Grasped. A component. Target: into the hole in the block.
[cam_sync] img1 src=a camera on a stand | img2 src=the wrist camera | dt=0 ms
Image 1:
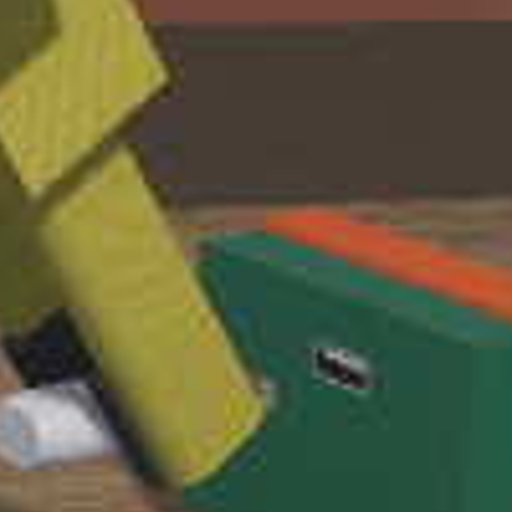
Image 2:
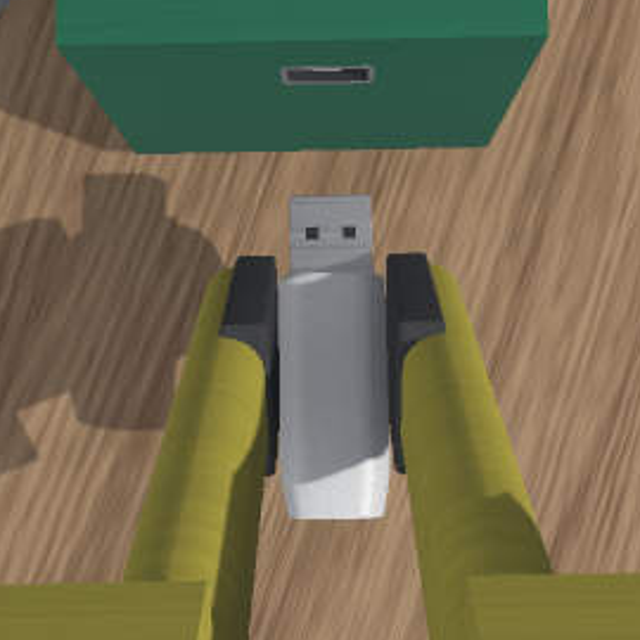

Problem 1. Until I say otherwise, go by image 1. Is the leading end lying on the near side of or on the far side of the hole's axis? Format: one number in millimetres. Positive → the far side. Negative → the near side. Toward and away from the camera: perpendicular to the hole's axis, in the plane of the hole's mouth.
0
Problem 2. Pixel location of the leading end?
(251, 386)
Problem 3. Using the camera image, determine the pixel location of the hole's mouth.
(340, 367)
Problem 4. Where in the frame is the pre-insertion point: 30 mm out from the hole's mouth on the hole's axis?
(197, 396)
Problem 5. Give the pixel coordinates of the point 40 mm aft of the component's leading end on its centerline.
(47, 427)
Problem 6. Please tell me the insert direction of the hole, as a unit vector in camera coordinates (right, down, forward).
[0.75, -0.09, 0.65]
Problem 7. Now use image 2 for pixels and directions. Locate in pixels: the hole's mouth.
(327, 75)
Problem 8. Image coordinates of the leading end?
(330, 198)
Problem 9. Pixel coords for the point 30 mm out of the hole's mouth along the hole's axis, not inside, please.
(331, 270)
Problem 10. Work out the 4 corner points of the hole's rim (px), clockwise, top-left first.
(286, 69), (369, 67), (367, 80), (287, 82)
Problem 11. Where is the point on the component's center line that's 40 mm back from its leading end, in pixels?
(335, 470)
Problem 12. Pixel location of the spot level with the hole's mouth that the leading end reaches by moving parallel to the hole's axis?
(327, 75)
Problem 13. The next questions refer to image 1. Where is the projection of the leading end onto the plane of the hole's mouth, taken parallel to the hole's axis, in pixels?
(340, 367)
